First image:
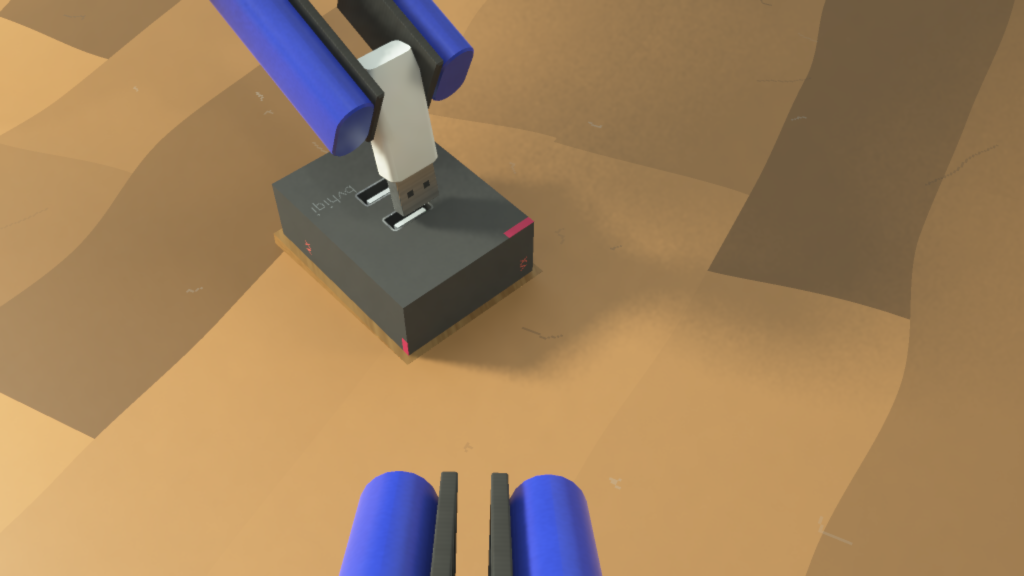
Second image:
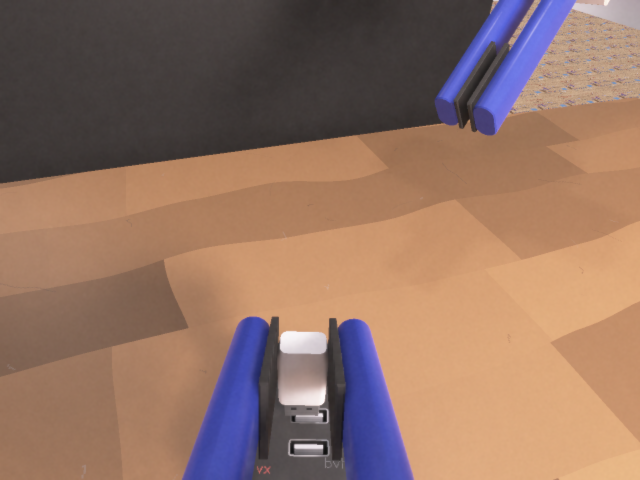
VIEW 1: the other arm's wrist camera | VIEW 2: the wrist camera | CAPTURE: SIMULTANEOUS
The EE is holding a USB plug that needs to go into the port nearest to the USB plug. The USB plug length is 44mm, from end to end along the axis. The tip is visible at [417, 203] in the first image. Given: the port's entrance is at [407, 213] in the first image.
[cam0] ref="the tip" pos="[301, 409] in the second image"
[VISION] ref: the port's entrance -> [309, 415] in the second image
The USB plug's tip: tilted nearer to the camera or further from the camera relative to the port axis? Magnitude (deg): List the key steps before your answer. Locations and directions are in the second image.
Tip at [301, 409]
30 mm back along its center line: [302, 367]
If it were straight, that would be at [303, 351]
The difference has a component of 14.6 px nearer to the camera
At about 2.55 px/mm, that's 14.6 / 2.55 = 5.7 mm
Its rear end leans asin(5.7 / 30) = 11° that way, so its tip points further from the camera
=> 11° further
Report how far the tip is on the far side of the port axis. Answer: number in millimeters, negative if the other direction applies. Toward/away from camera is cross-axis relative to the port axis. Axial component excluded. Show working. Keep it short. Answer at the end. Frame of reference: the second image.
The second image: tip at [301, 409], port at [309, 415]
The first image: tip at [417, 203], port at [407, 213]
Let g be the gap along the axis, d the offset away from the second image's camera, and s the offset to the right in the second image
s ≈ -2.8 mm
In the second image it looks 1.9 mm out along the axis: 0.56 g + 0.83 d + 0.01 s = 1.9
In the first image it looks 2.5 mm out along the axis: 0.69 g - 0.6 d - 0.4 s = 2.5
Solving: g = 2.5 mm, d = 0.6 mm
=> 0.6
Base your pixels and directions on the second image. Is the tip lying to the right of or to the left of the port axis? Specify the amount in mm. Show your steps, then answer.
Tip at [301, 409], port at [309, 415]
Gap along the axis ≈ 2.6 mm
Pushed straight in, it lands at [301, 413]
Its miss has a component of 8.0 px to the left
Scale that way ≈ 2.82 px/mm
Offset = 8.0 / 2.82 = 2.8 mm
=> 2.8 mm left
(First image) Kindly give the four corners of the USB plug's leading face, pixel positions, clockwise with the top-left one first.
[394, 210], [429, 188], [440, 195], [404, 217]
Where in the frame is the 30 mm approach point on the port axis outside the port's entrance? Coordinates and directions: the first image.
[399, 128]
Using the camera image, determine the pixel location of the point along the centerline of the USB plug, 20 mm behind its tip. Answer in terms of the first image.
[402, 140]
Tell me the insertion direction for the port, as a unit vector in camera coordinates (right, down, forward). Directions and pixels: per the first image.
[-0.01, 0.64, 0.77]
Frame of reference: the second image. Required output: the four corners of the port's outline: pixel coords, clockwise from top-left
[291, 409], [326, 409], [327, 422], [291, 421]
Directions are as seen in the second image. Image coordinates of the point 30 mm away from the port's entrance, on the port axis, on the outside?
[311, 358]
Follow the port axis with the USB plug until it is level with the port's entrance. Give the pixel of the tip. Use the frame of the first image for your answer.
[417, 209]
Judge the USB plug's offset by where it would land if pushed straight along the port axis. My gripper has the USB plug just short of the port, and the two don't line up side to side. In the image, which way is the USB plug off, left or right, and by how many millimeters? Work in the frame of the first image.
Right, 2.7 mm
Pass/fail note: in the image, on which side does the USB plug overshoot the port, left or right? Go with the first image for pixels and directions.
Right
